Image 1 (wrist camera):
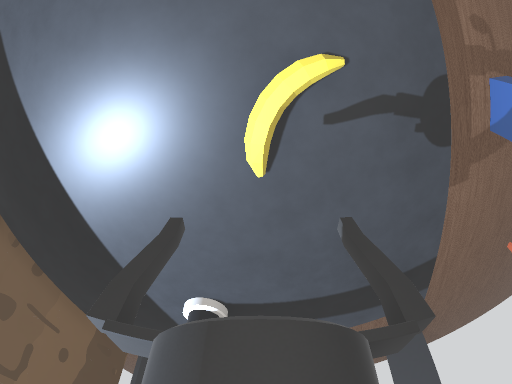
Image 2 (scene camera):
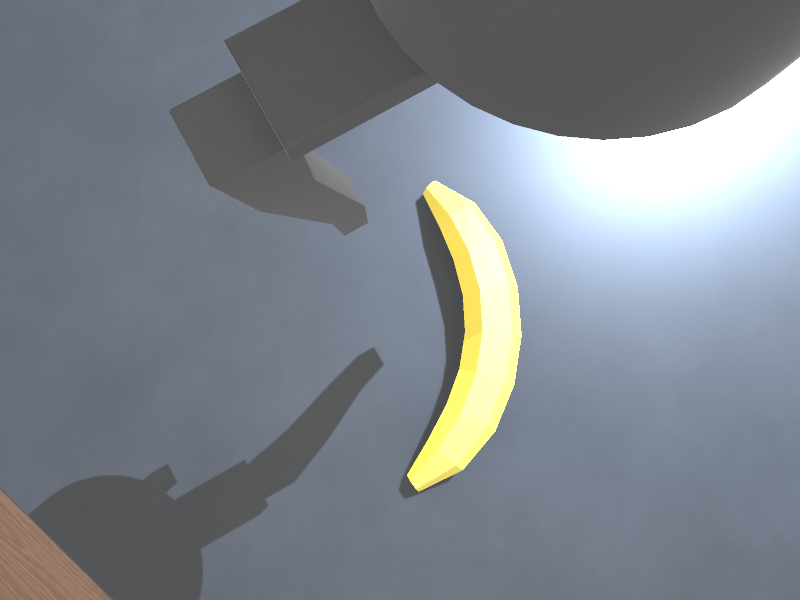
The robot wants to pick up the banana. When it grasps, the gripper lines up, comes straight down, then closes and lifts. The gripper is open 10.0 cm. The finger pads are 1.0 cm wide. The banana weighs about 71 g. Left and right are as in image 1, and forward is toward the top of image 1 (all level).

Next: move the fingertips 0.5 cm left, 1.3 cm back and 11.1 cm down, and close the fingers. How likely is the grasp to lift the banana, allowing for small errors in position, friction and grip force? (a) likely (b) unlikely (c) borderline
b
